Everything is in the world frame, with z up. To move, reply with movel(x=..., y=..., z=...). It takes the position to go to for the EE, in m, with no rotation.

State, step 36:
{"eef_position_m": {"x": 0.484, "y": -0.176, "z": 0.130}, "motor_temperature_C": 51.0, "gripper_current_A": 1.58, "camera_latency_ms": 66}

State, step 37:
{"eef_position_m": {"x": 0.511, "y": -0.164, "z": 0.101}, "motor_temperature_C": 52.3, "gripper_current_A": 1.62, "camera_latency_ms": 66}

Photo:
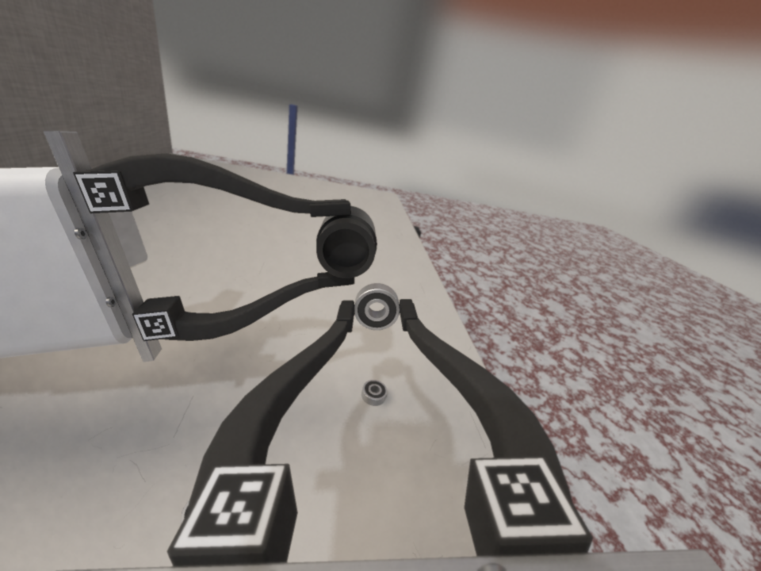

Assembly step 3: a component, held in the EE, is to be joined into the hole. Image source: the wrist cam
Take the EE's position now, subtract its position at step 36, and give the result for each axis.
{"x": 0.027, "y": 0.012, "z": -0.029}
